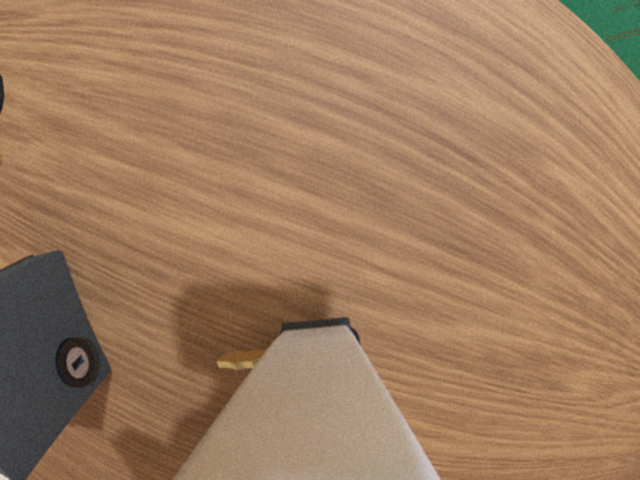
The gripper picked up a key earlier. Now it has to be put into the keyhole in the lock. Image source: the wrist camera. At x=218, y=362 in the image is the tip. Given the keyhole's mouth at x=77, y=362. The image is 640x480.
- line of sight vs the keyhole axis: 41 deg
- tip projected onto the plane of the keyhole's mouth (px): x=83, y=361
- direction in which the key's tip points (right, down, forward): [-0.98, 0.17, 0.10]
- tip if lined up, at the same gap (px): x=214, y=364
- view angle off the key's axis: 65 deg
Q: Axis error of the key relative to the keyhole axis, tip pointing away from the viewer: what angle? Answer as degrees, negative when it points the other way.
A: 1
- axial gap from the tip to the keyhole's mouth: 6.48 cm
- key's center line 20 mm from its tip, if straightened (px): x=277, y=358
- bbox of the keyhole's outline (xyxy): [70, 354, 84, 371]
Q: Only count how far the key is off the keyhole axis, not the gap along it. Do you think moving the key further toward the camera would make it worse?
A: No
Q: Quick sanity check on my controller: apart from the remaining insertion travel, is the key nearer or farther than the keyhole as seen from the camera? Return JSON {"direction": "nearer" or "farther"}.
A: {"direction": "farther"}
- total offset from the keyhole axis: 0.34 cm
